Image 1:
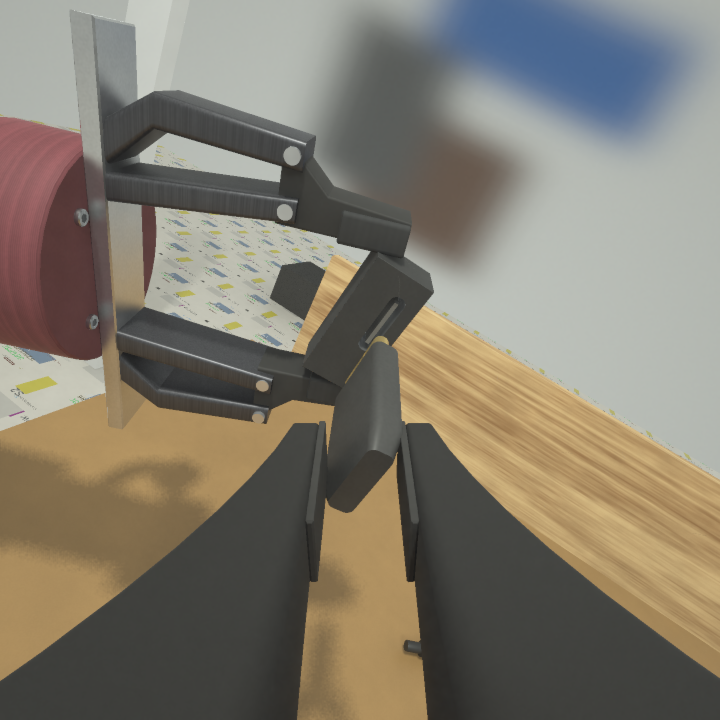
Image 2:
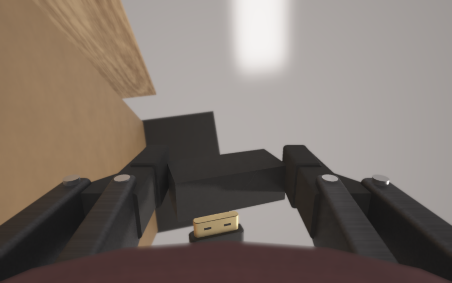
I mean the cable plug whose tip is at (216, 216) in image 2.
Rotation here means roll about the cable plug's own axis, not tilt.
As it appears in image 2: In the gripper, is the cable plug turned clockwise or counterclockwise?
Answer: Counterclockwise

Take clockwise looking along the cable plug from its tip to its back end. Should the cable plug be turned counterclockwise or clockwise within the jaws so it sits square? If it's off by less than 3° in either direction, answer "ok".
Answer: Clockwise

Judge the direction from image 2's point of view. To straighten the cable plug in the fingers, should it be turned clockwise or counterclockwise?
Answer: Clockwise

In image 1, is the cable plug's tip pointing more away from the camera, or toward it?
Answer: Away
